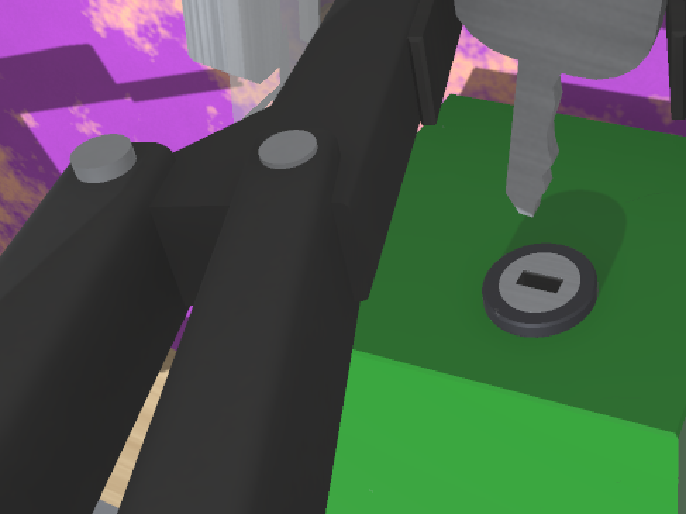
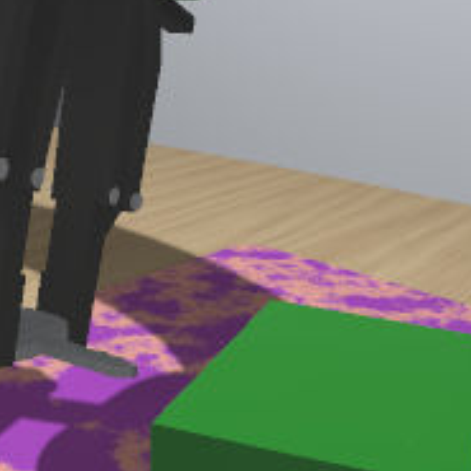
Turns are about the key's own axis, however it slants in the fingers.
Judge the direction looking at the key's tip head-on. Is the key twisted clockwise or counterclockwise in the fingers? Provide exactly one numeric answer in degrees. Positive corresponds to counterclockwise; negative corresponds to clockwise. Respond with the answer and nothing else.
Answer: 16
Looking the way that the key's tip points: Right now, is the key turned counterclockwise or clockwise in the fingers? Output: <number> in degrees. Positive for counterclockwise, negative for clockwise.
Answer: -16
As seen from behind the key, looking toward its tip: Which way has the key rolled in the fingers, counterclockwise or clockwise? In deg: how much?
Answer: 16° clockwise
